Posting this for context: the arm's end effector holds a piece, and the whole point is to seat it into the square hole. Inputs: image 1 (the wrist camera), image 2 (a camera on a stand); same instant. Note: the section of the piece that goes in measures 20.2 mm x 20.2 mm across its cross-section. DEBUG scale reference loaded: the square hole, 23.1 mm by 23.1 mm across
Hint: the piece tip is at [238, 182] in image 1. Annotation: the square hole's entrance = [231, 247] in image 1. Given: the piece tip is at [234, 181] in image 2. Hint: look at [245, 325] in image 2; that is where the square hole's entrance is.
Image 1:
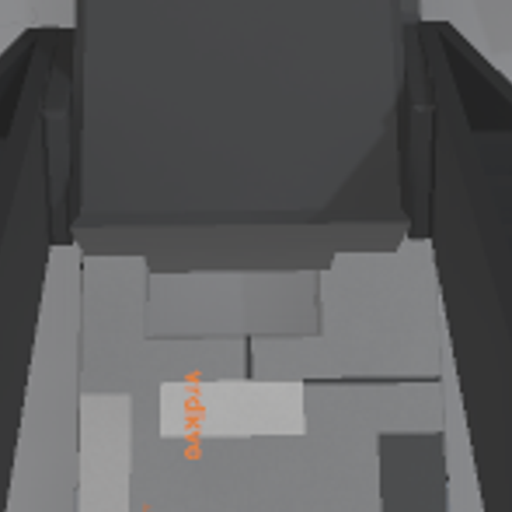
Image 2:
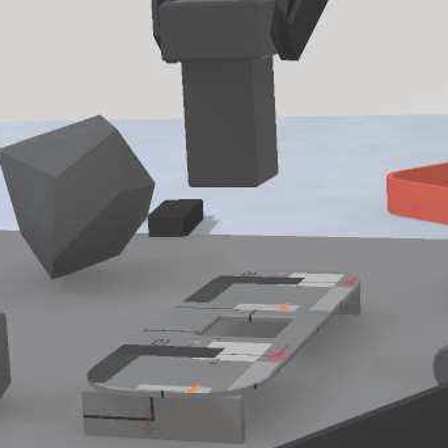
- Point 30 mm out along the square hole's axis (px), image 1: [229, 204]
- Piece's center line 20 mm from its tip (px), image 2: [230, 111]
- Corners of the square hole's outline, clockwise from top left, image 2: [194, 334], [219, 314], [294, 316], [272, 337]
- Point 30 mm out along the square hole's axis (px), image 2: [240, 223]
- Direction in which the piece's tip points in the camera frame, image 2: [0.05, 0.98, 0.19]
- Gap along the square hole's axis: 42.0 mm
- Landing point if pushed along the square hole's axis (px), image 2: [241, 325]
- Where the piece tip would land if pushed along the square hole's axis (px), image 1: [240, 247]

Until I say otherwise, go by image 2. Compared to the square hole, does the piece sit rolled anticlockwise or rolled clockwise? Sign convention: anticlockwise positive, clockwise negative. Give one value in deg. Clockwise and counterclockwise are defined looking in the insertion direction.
0

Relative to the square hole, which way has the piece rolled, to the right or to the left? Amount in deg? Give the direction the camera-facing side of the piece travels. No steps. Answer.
0°

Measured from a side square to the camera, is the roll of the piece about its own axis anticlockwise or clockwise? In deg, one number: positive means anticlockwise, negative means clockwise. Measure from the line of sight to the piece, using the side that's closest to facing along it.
-18
